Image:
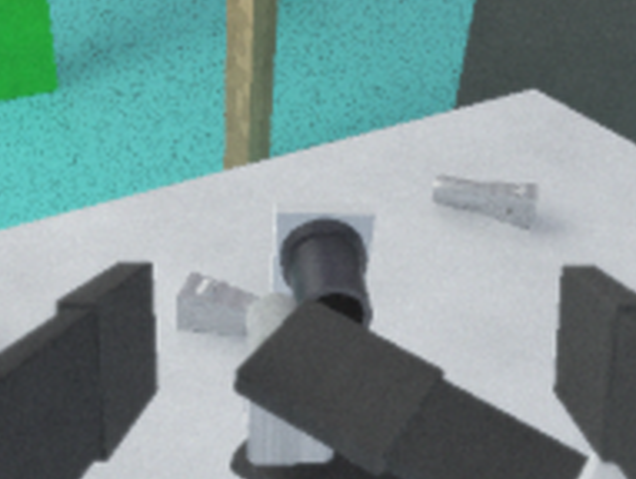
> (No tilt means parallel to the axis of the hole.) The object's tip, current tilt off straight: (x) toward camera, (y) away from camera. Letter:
y

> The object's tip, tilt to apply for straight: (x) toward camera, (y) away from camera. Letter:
x

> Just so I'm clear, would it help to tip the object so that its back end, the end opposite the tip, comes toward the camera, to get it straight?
No

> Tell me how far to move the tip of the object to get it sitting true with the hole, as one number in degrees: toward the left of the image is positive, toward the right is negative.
-2°

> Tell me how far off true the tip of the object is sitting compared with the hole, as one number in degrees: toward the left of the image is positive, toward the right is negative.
2°

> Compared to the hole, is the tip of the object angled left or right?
Left.

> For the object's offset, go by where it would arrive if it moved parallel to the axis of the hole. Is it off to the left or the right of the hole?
left

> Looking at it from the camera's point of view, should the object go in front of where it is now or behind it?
behind

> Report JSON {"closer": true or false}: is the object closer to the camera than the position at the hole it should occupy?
{"closer": true}

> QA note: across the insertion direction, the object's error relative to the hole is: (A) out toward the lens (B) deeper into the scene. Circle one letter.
A
